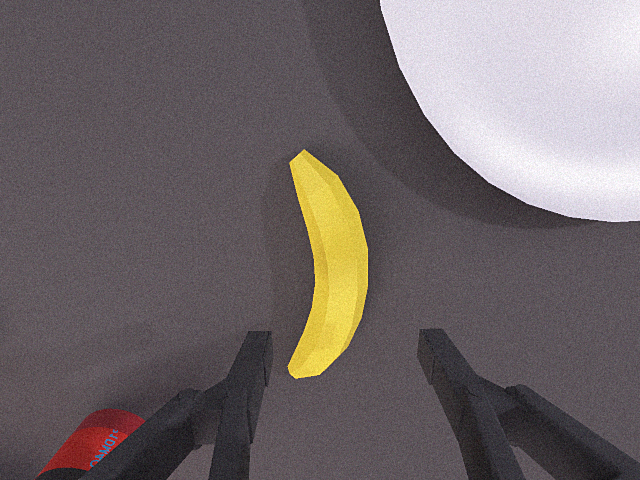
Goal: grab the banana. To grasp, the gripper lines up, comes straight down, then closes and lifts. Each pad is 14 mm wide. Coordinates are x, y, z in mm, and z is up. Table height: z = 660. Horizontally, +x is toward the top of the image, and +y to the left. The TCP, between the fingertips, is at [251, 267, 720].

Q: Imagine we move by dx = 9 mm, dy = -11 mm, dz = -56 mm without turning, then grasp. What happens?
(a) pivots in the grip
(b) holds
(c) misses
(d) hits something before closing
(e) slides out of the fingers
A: b

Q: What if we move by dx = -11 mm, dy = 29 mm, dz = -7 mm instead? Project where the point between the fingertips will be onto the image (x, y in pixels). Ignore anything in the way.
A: [281, 355]

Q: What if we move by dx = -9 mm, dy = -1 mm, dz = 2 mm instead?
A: [348, 363]

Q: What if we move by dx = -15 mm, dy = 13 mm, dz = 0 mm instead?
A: [316, 371]
